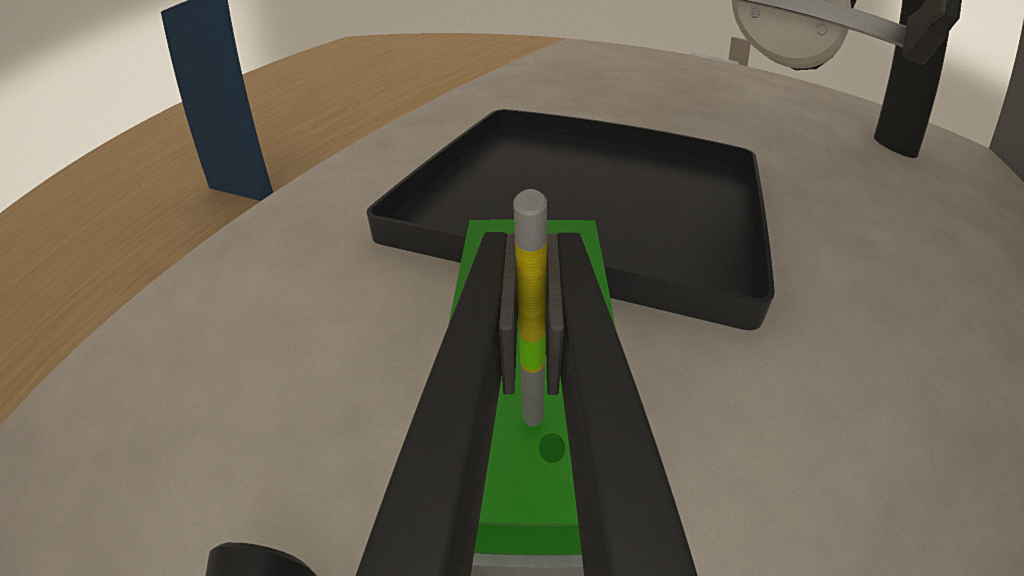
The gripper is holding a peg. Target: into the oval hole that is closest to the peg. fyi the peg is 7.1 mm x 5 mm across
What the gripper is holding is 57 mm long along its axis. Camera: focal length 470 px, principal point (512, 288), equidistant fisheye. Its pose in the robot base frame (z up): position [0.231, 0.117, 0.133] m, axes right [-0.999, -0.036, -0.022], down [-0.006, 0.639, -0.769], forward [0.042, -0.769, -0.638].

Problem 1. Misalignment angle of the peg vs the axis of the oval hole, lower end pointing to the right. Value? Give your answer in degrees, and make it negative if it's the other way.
1
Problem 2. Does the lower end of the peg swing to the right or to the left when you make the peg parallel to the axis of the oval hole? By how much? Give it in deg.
left, 1 deg
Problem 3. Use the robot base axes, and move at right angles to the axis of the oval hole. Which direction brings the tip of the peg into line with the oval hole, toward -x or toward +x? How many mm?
-x, 4.4 mm
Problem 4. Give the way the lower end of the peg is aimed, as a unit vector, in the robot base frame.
[-0.01, -0.05, -1.00]
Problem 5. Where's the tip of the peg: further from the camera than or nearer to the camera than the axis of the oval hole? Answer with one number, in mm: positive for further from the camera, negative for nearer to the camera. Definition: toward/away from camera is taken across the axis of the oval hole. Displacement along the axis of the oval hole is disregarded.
7.5
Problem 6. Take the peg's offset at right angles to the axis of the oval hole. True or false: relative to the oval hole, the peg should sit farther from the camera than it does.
False
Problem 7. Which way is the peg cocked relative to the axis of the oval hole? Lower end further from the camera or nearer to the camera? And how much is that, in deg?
further, 3 deg
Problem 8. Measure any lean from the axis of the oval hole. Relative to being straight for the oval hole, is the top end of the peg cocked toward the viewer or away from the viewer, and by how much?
Toward the viewer, 3°
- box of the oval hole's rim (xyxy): [539, 433, 565, 463]
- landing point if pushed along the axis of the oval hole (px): (532, 420)
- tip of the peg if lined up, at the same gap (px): (552, 442)
